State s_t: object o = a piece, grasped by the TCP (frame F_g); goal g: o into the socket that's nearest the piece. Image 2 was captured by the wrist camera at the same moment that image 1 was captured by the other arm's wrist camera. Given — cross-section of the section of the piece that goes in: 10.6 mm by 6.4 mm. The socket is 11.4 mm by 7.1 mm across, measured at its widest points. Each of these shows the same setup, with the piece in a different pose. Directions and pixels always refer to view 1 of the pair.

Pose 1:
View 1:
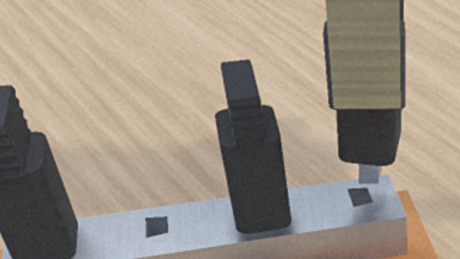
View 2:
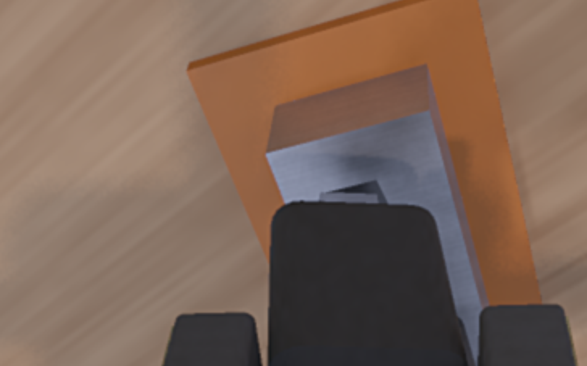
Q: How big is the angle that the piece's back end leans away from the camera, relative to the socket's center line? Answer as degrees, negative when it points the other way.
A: -5
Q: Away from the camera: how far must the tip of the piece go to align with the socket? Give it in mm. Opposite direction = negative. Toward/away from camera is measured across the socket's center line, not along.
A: -0.6

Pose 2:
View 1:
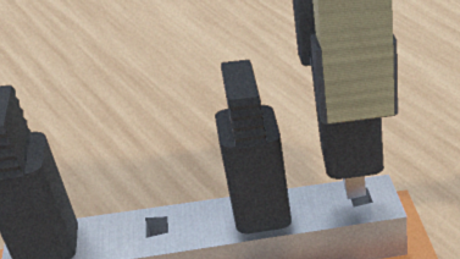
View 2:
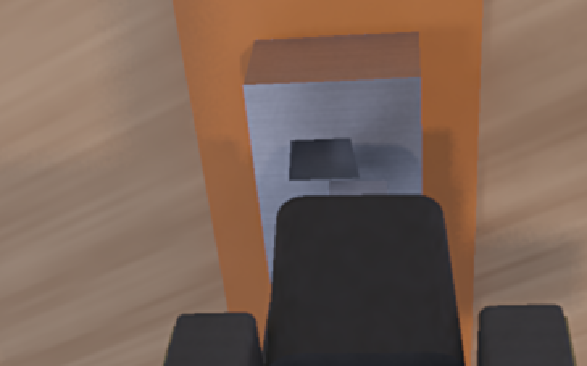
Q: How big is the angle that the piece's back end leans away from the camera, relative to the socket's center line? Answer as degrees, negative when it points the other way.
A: -3
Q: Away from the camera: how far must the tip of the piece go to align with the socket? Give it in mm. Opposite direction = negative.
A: 6.0

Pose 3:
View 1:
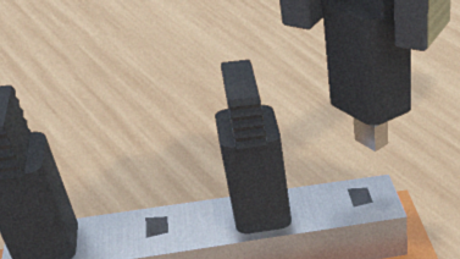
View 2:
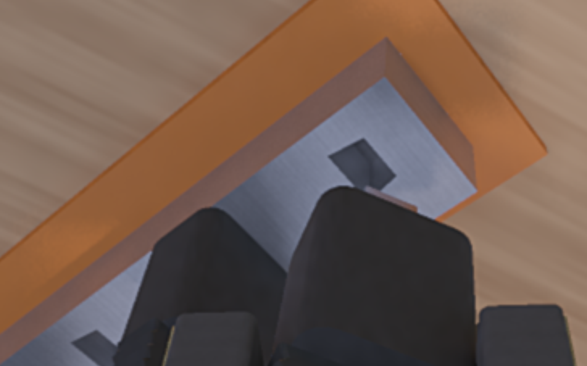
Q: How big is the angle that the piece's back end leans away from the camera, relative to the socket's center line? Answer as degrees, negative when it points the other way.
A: 2
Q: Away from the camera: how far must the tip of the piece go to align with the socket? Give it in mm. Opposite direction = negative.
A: -1.5

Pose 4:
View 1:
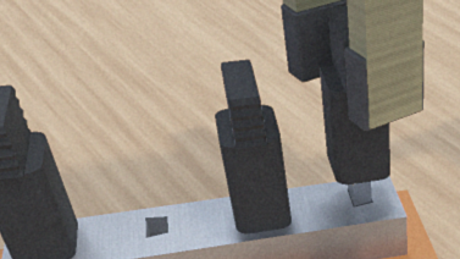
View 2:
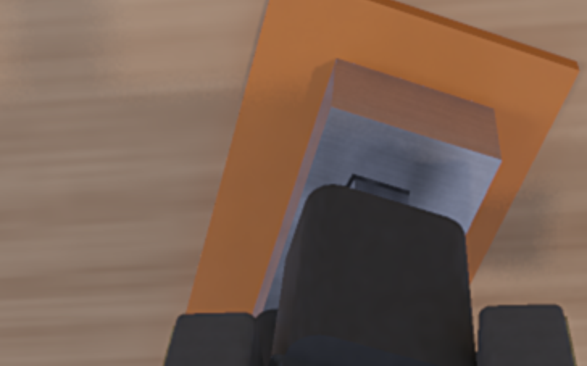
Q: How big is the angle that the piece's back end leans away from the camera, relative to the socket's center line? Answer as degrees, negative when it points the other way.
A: 0
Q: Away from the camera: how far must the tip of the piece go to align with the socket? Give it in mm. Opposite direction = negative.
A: 0.3

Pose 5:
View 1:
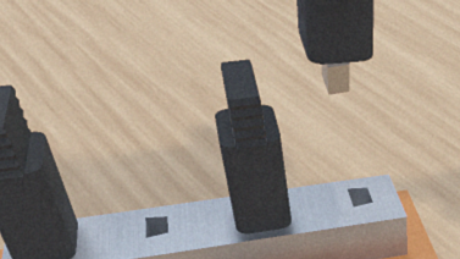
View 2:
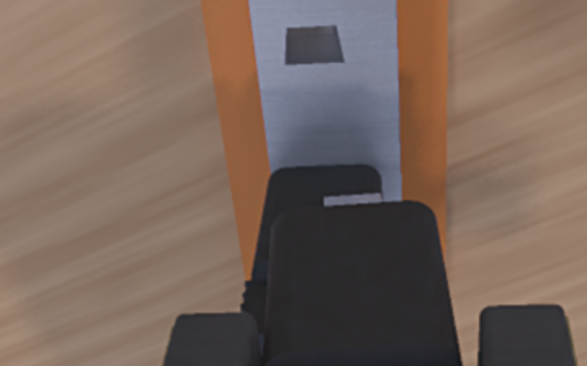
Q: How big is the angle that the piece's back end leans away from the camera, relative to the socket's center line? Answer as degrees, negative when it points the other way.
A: -3
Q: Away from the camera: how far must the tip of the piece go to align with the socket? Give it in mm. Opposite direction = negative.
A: 9.6
